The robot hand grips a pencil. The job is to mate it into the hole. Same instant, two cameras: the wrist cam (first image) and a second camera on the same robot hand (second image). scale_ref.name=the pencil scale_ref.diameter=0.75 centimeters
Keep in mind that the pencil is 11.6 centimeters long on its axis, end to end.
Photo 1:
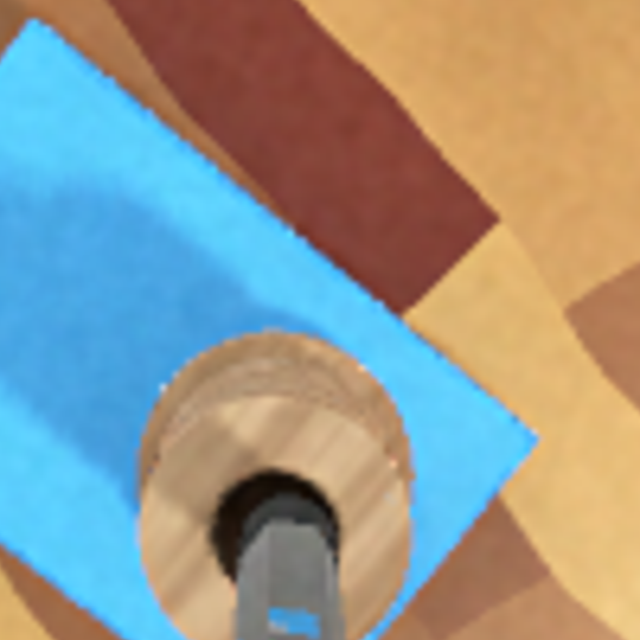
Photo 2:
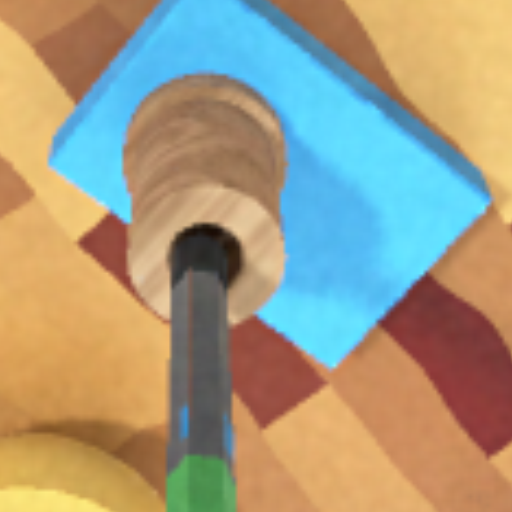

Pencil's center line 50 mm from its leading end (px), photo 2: (200, 445)
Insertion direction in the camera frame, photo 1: [-0.03, -0.31, 0.95]
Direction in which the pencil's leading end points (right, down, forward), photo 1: [-0.03, -0.31, 0.95]
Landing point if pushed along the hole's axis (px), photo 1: (288, 541)
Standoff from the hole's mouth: 0.2 mm
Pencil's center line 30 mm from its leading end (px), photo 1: (290, 612)
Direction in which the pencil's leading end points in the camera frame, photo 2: [-0.01, -0.48, 0.88]
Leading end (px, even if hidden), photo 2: (199, 256)
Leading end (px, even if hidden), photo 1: (288, 541)

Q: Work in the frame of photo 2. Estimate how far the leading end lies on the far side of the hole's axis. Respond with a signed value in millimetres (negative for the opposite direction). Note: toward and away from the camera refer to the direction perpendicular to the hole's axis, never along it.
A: -0.4
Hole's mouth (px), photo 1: (275, 536)
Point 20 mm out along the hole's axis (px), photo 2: (207, 325)
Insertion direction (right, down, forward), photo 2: [-0.01, -0.48, 0.88]
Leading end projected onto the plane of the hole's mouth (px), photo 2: (199, 256)
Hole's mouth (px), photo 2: (206, 258)
